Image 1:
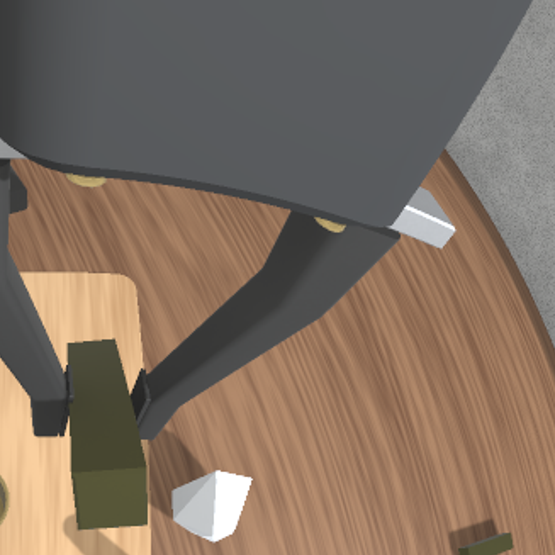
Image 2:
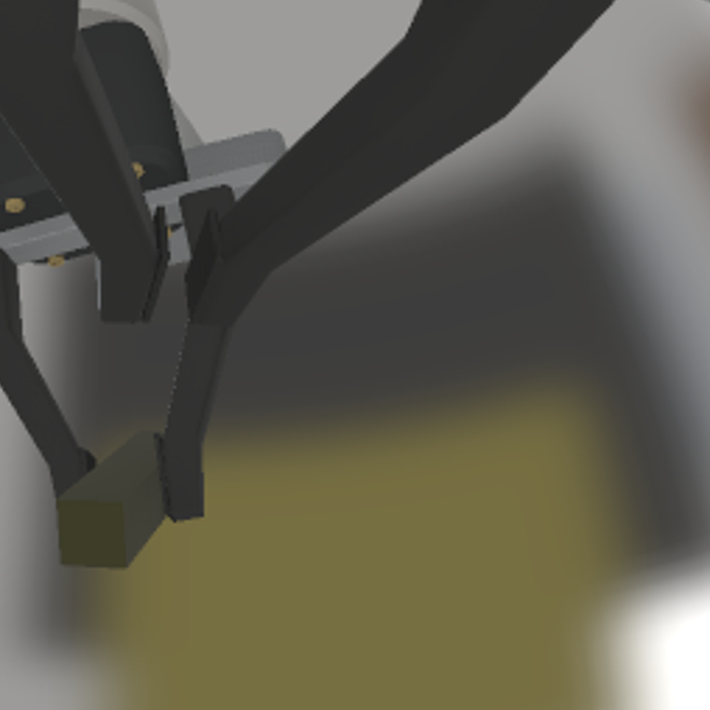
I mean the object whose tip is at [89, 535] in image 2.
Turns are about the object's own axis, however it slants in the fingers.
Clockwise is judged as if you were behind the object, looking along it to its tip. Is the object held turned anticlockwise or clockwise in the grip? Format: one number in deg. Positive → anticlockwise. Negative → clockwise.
+11
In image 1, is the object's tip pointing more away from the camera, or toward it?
Away
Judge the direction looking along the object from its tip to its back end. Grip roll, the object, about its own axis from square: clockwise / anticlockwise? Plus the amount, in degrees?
11° clockwise
